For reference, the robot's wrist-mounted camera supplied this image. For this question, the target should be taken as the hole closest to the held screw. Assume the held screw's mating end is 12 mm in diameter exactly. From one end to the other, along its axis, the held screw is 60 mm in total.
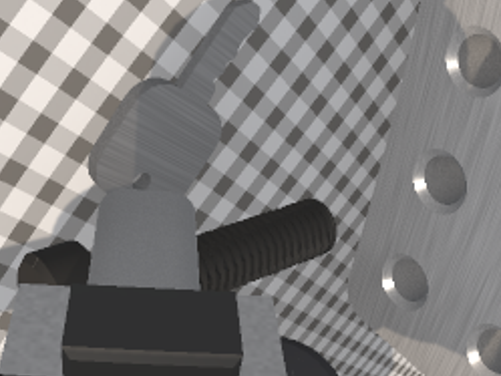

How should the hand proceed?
It's lined up and straight, so guide it straight in.
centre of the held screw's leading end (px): (317,225)
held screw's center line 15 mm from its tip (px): (261,245)
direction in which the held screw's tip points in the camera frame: [0.84, -0.29, 0.46]
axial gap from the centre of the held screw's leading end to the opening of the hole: 42.4 mm
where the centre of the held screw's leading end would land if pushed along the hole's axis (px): (438,181)
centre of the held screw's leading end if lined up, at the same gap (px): (318,226)
